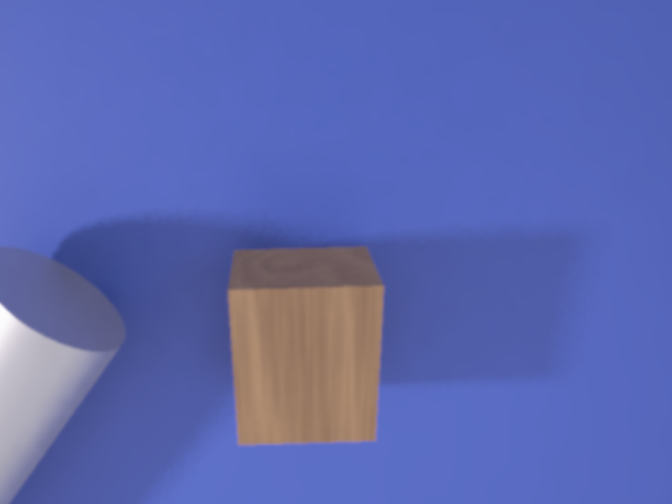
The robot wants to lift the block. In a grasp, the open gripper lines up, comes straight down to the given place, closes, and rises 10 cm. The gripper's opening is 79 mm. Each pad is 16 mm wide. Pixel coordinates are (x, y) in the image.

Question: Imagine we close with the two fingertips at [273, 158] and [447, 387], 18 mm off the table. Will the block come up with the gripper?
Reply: No
